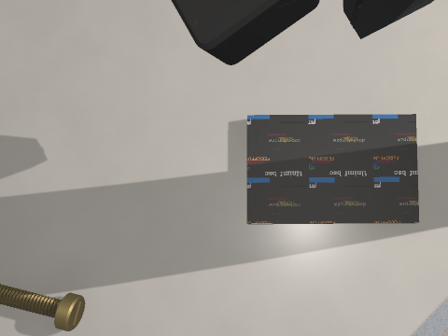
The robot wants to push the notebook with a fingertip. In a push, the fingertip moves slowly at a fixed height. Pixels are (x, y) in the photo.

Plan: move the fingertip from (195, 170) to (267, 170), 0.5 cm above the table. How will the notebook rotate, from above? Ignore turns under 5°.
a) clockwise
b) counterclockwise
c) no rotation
c
